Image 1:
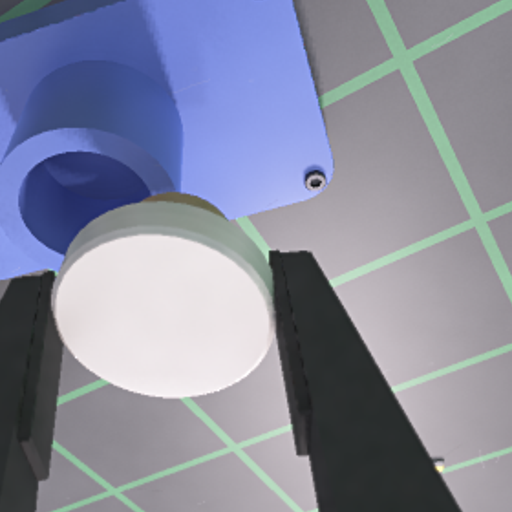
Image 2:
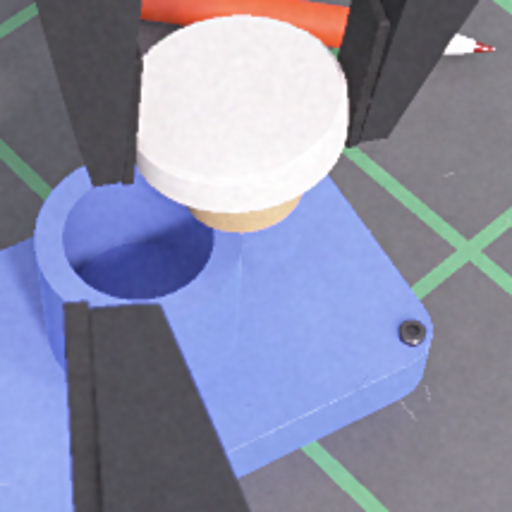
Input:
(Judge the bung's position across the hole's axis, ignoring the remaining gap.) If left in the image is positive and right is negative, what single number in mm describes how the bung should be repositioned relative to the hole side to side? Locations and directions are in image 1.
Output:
+18 mm
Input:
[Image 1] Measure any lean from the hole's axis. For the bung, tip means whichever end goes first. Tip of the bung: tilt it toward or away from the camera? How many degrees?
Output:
Toward, 3°
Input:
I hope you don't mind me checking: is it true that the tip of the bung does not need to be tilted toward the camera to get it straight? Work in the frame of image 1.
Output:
No
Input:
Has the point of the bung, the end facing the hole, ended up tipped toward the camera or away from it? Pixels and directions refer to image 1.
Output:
Away from it
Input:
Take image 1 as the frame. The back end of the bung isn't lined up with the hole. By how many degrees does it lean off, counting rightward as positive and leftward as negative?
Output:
-5°
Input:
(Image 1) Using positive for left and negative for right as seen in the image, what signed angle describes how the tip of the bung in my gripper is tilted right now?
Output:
-5°
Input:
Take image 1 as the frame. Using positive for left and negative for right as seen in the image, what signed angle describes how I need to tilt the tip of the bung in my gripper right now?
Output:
5°
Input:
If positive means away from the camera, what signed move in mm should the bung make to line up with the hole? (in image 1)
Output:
+4 mm
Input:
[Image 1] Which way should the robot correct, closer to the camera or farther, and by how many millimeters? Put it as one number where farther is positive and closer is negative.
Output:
+4 mm
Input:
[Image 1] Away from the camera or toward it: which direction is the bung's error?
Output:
Toward the camera.
